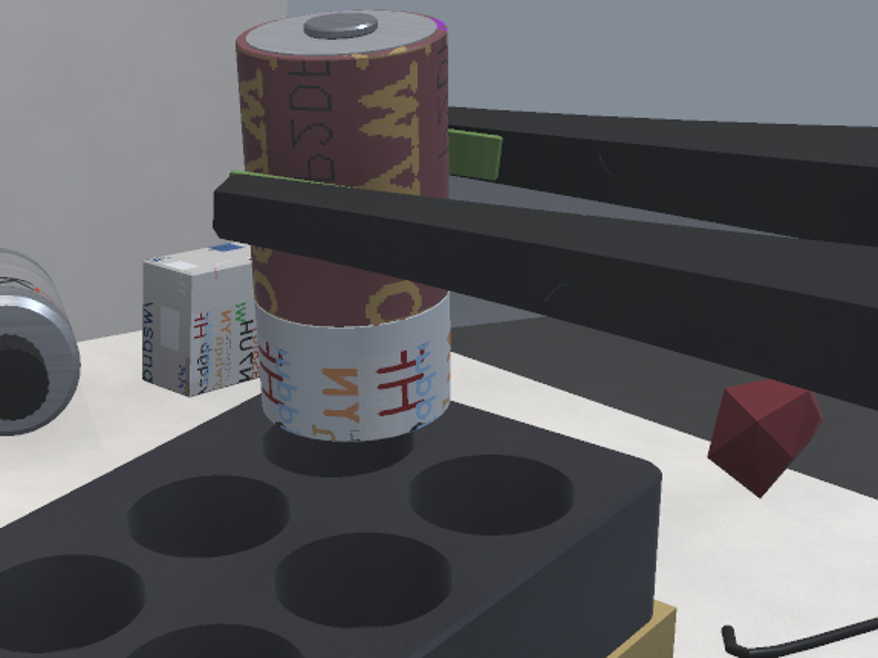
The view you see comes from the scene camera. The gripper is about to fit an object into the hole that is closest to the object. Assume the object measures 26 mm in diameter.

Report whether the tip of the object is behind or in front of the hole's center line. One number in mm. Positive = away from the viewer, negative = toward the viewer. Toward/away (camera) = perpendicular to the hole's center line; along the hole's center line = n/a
2
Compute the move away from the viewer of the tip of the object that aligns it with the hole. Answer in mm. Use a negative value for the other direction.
-2
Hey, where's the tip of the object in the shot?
(356, 401)
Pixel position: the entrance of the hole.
(362, 578)
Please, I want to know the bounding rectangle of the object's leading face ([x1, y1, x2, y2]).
[262, 362, 450, 443]
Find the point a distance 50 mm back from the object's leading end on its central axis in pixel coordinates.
(340, 31)
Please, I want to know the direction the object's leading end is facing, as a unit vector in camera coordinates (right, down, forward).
[0.07, 0.87, 0.49]
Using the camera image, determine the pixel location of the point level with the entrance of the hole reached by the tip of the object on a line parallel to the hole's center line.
(363, 572)
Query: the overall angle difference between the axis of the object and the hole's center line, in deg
0°
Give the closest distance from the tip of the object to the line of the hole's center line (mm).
2 mm
